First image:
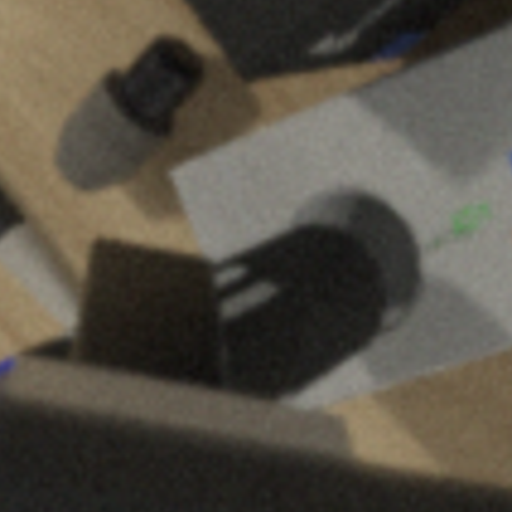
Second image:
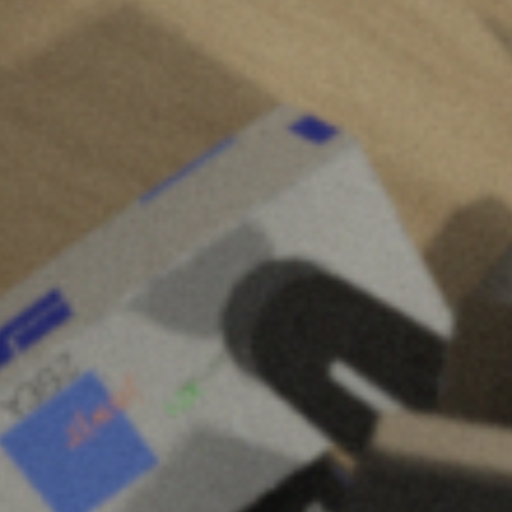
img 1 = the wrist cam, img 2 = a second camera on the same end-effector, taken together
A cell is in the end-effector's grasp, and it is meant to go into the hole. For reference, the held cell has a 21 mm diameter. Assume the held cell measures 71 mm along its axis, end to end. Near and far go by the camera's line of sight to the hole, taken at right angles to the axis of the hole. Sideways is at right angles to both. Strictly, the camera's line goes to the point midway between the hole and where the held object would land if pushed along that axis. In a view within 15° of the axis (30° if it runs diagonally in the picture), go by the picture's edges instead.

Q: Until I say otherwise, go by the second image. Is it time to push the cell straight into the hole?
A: Not yet. Swing the cell's rear end 2° down in the image, pivoting on its tip. Shift the cell 2 mm down in the image. Then guide it straight in.
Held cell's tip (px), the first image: (322, 292)
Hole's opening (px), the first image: (352, 262)
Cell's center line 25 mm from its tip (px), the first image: (240, 338)
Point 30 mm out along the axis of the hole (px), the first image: (269, 304)
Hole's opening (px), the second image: (287, 324)
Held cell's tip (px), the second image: (312, 338)
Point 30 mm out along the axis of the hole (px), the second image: (360, 389)
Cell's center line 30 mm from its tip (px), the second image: (400, 399)
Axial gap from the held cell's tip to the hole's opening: 13 mm
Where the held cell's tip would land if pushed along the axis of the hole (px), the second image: (284, 313)
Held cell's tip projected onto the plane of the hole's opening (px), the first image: (354, 275)
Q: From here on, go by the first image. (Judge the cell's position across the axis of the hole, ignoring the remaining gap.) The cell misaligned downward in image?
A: Yes
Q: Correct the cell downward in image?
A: No
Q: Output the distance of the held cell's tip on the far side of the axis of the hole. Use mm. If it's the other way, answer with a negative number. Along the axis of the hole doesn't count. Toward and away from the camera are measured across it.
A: 1
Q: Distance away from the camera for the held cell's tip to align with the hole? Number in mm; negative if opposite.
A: -1
